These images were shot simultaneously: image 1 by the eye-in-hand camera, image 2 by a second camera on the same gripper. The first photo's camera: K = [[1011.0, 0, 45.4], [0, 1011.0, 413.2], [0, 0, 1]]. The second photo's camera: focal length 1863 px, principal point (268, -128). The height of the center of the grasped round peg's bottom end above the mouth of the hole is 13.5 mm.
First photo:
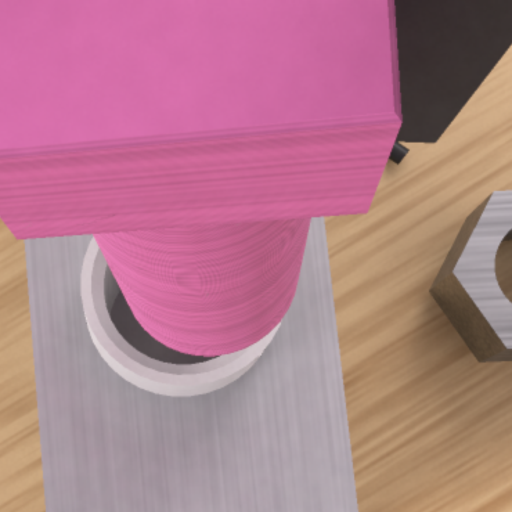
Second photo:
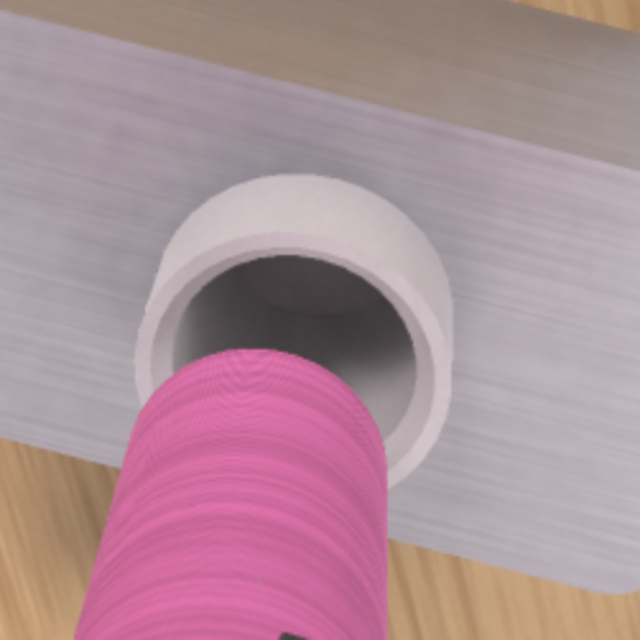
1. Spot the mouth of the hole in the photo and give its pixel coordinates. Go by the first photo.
(183, 282)

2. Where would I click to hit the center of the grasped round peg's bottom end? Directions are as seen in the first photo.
(209, 270)

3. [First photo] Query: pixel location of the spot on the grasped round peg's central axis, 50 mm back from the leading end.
(192, 146)

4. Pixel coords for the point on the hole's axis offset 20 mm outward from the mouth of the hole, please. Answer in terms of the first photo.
(190, 249)

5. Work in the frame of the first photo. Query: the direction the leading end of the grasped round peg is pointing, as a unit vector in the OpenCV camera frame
[0.19, 0.12, 0.97]

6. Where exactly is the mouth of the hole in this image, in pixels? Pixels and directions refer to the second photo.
(291, 375)

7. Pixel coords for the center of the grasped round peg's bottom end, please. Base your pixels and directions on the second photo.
(256, 470)

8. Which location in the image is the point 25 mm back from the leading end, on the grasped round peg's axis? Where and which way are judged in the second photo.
(236, 616)

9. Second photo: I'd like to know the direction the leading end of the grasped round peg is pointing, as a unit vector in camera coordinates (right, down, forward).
[0.07, -0.19, 0.98]

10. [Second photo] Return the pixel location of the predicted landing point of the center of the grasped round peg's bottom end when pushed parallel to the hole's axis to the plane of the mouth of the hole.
(270, 395)

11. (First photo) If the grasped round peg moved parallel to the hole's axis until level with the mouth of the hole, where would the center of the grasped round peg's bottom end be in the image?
(203, 291)

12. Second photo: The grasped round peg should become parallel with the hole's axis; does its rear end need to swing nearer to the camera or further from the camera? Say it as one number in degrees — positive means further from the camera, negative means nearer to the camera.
+6

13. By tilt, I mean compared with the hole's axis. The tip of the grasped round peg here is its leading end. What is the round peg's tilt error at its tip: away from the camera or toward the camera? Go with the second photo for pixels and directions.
The tip is off by 6° away from the camera.

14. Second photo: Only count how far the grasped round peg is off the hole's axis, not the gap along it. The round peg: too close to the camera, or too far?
Too far

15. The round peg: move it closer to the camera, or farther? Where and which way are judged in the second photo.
Closer

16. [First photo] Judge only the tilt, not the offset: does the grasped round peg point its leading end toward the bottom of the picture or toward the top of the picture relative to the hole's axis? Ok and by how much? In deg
0°
